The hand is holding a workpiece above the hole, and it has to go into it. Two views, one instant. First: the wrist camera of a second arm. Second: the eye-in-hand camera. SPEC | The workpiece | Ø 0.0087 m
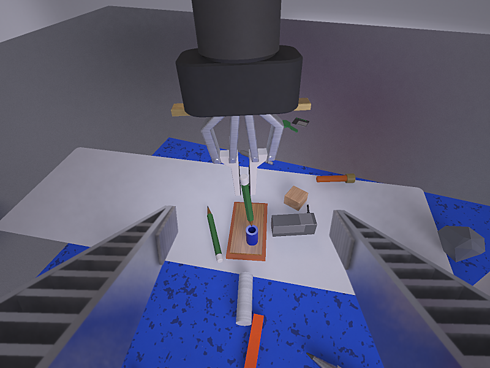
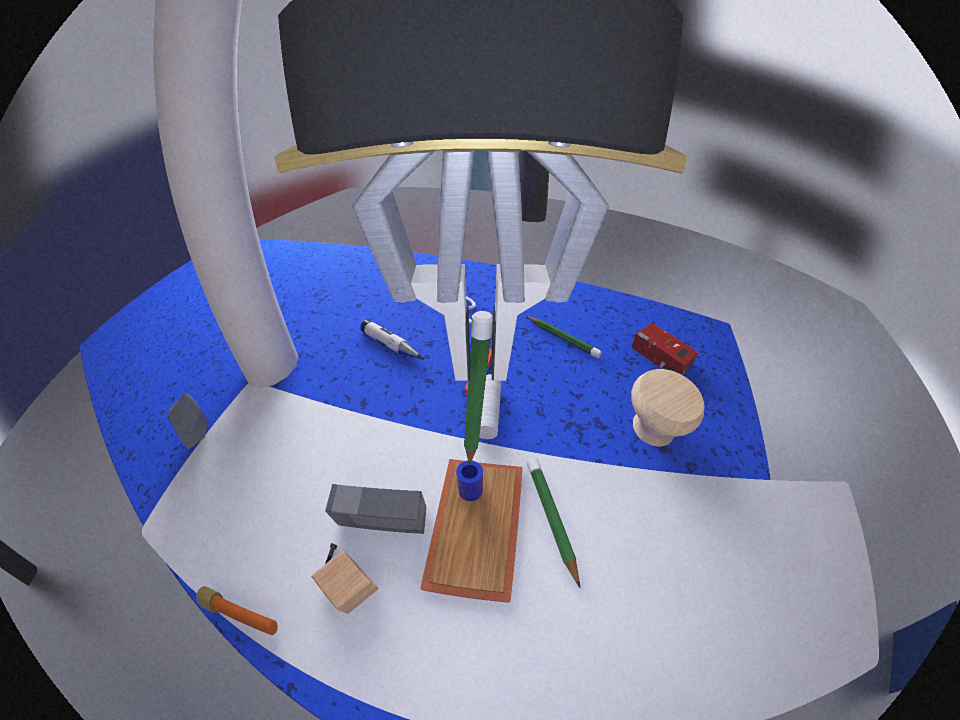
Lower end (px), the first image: [251, 226]
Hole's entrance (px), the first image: [251, 229]
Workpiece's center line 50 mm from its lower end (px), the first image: [248, 204]
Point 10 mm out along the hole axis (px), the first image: [251, 225]
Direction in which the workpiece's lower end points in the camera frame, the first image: [0.09, 0.63, 0.77]
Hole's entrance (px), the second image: [469, 471]
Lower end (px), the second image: [469, 464]
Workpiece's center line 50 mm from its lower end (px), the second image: [475, 403]
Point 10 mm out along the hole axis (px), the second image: [469, 462]
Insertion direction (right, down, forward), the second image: [0.00, 0.76, 0.65]
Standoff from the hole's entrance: 8.0 mm
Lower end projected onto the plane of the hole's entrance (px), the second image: [469, 471]
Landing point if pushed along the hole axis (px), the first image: [251, 229]

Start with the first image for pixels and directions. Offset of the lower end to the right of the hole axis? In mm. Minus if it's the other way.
-0.1

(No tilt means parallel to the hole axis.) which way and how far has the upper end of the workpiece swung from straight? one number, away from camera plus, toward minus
-4.7°

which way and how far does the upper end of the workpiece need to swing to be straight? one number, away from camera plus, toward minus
+4.7°

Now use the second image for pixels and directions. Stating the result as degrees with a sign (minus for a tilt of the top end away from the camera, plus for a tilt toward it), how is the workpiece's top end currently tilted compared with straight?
-4.2°

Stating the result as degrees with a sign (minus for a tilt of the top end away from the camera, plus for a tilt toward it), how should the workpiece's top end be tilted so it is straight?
+4.2°
